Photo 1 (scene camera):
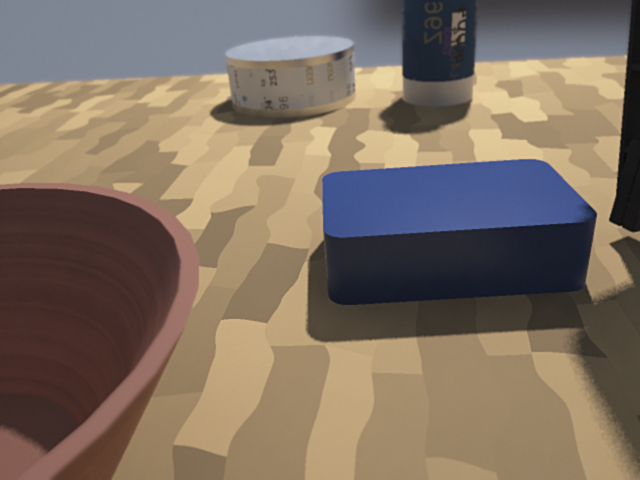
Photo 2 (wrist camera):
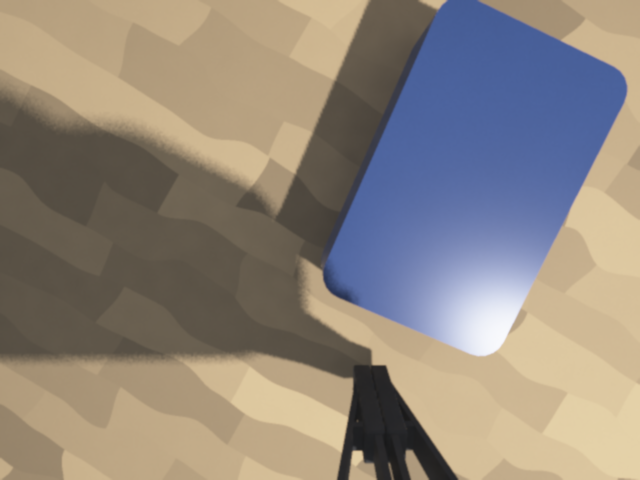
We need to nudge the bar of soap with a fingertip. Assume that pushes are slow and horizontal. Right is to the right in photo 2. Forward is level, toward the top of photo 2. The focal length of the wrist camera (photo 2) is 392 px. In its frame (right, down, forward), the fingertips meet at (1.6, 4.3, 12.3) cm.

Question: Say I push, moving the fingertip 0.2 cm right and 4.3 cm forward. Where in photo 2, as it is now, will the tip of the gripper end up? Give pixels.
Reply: (377, 243)

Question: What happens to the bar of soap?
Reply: It slides, and turns clockwise by about 10° (seen from above).
